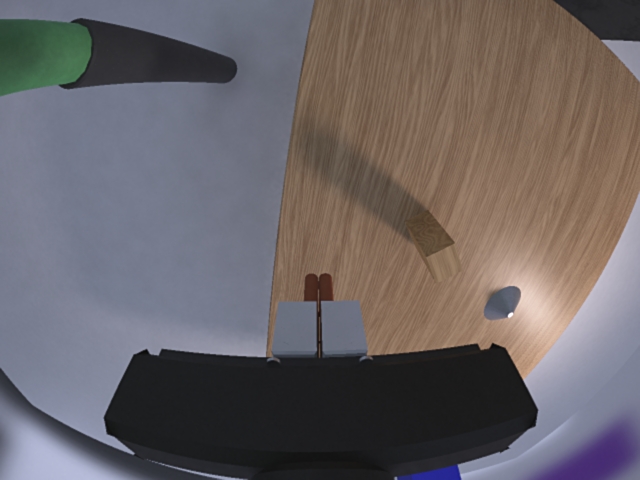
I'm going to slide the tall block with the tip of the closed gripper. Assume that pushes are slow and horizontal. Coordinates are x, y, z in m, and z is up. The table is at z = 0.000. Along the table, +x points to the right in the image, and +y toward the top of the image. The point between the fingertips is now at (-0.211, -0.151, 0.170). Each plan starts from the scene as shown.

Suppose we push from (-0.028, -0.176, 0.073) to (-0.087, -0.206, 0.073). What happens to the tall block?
It starts to tip over.

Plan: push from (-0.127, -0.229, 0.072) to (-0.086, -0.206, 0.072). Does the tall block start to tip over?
Yes.
